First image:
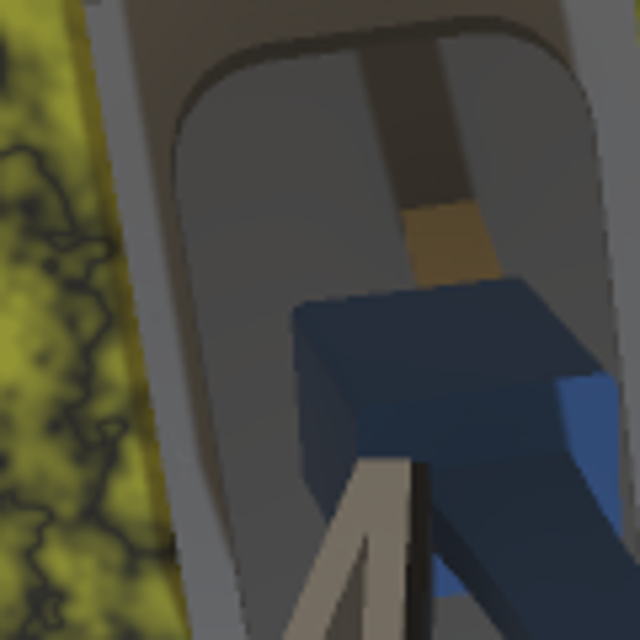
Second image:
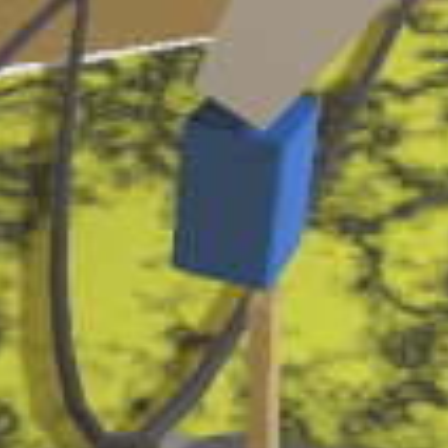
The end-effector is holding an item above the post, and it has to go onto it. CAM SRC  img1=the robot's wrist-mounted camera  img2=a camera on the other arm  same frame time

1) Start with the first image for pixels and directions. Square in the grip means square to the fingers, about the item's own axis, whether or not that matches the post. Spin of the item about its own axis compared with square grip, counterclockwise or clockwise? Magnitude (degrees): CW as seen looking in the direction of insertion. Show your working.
Across its leading end, its midline runs from (295,396) to (530,365)
Square in the fingers, that would run from (295,392) to (530,369)
So it's rolled about 2° counterclockwise
Final answer: Counterclockwise, 2 degrees
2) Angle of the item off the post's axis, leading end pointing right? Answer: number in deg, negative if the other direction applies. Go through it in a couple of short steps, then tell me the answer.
Leading end at (414,381)
30 mm back along its center line: (540,558)
If it were straight, that would be at (450,540)
The difference has a component of 82.7 px right
At about 17.81 px/mm, that's 82.7 / 17.81 = 4.6 mm
Its rear end leans asin(4.6 / 30) = 9° that way, so its leading end points left
Final answer: -9
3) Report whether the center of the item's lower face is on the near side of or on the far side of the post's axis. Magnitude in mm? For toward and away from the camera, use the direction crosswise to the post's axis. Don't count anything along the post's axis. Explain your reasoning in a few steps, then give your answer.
The first image: leading end at (414,381), post at (482,358)
The second image: leading end at (238,255), post at (263,293)
Let g be the gap along the axis, d the offset away from the first image's camera, and s the offset to the right in the first image
s ≈ -4.8 mm
In the first image it looks 0.1 mm out along the axis: 0.3 g + 0.95 d + 0.04 s = 0.1
In the second image it looks 4.9 mm out along the axis: 0.8 g - 0.06 d + 0.6 s = 4.9
Solving: g = 9.5 mm, d = -2.7 mm
Final answer: Near side, 2.7 mm
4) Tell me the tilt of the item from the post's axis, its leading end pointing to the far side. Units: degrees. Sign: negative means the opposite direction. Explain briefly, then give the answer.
If it were straight, the item would be seen about 18° from end-on
It's seen about 24° from end-on
Its rear end leans 24 - 18 = 6° to the far side, so its leading end points to the near side
Final answer: -6
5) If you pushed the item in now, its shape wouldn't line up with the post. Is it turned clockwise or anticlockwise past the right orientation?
It's turned clockwise past it.
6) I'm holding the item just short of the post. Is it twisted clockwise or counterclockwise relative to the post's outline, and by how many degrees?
Clockwise, 4 degrees.
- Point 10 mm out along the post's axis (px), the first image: (495,402)
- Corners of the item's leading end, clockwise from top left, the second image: (210,220), (303,241), (269,293), (168,269)
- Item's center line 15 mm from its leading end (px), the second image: (250,146)
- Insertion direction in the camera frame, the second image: [0.01, 0.86, 0.51]
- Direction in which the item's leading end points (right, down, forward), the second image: [-0.10, 0.92, 0.38]
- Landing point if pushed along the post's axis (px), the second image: (238,314)
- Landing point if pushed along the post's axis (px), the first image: (405,340)
